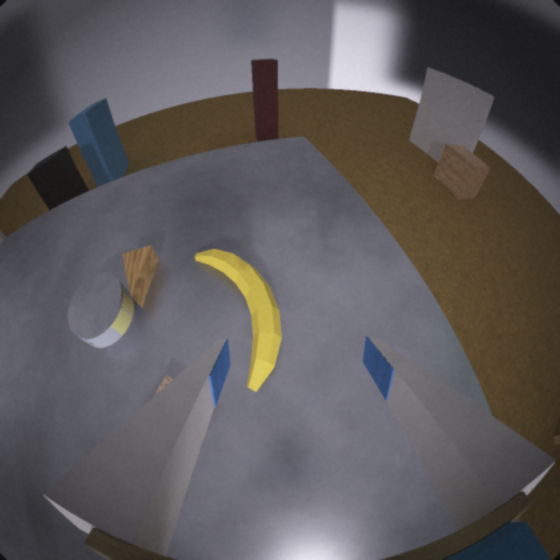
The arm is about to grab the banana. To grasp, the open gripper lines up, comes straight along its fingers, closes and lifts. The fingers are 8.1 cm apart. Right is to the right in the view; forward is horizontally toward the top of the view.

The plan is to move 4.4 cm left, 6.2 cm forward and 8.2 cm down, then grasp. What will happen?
It's held firmly, and lifts cleanly.

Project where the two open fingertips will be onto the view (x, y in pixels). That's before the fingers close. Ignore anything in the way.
(208, 316) and (287, 316)
